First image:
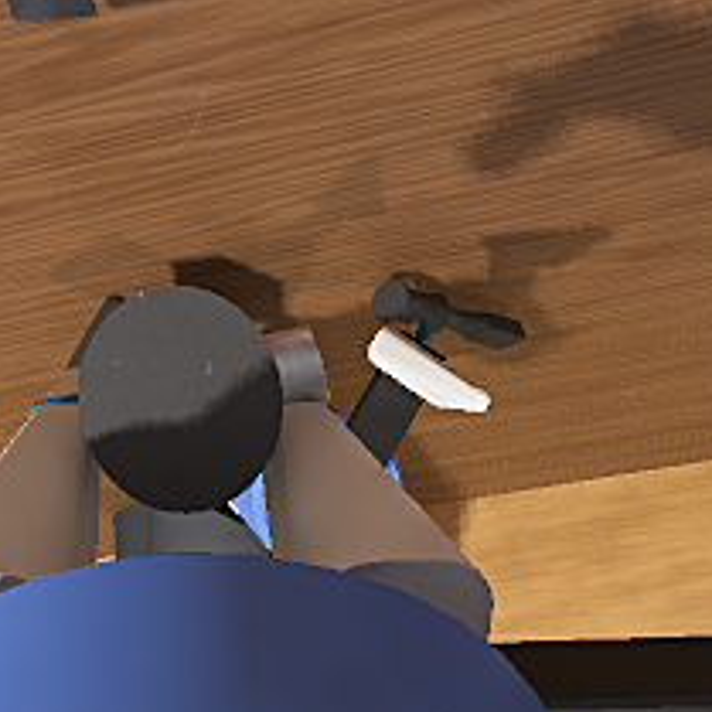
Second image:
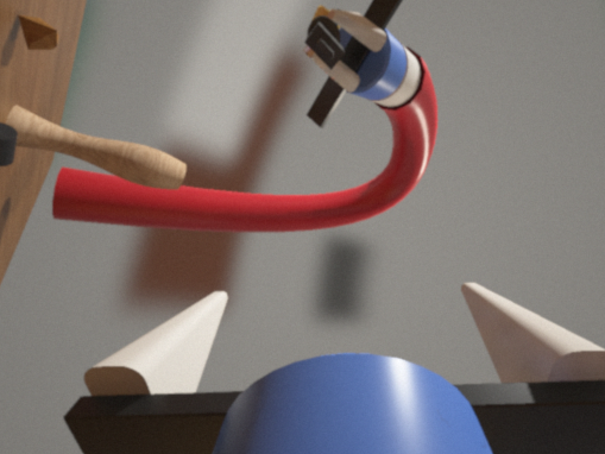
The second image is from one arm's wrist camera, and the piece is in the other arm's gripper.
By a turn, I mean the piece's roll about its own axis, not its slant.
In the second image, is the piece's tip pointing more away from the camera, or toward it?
Toward
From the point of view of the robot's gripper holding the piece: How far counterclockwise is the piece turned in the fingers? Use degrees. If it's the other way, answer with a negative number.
11
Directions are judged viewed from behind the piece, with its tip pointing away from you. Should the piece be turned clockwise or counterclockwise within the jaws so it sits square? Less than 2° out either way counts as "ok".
Clockwise
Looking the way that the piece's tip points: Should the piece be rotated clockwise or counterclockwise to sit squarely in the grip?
Clockwise
